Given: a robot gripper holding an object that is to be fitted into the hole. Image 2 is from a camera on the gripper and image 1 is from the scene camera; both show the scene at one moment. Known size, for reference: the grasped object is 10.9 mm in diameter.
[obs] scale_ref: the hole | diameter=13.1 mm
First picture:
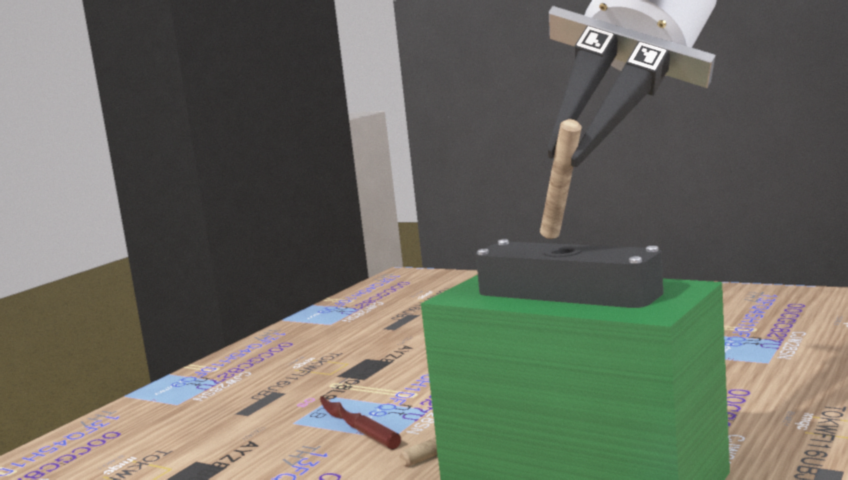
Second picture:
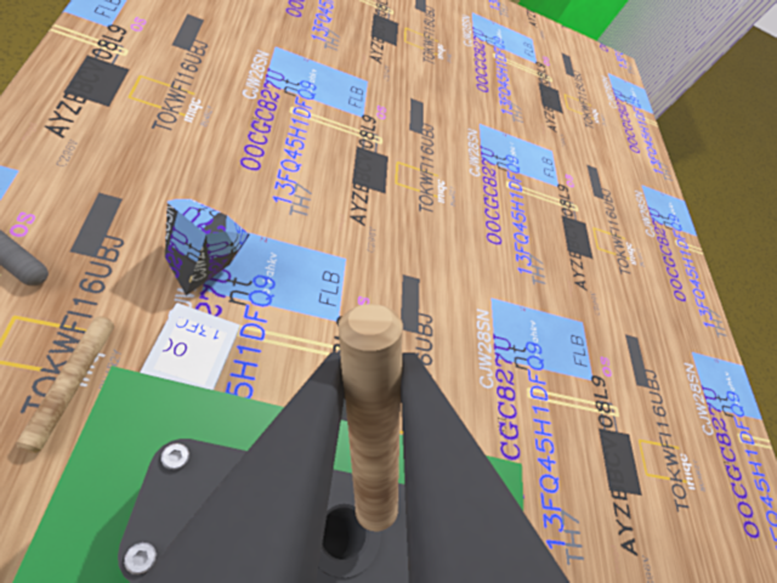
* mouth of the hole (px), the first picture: (562,250)
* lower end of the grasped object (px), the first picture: (549,234)
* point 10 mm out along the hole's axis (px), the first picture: (561,233)
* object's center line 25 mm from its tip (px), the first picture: (556,198)
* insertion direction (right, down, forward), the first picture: [0.11, 0.97, 0.22]
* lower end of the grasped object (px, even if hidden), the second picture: (376,512)
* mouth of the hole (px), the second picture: (344,532)
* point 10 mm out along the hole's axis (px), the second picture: (355,528)
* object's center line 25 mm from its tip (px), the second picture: (375,464)
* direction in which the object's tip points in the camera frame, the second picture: [0.00, 0.74, 0.67]
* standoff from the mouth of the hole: 10 mm
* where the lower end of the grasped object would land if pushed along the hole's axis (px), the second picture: (364,517)
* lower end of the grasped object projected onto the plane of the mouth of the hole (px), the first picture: (550,252)
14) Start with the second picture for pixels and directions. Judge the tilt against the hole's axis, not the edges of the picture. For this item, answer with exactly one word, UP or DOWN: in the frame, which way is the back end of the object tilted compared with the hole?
UP
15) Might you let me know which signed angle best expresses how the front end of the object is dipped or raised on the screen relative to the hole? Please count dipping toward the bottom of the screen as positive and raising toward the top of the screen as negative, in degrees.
+23°
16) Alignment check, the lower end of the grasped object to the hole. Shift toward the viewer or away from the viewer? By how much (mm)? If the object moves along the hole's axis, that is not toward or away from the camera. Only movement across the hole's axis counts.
toward, 7 mm
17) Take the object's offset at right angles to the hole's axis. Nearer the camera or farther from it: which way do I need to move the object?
Nearer the camera.
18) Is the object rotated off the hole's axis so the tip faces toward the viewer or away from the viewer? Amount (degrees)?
away, 14°
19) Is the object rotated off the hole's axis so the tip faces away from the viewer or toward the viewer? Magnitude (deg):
away, 14°
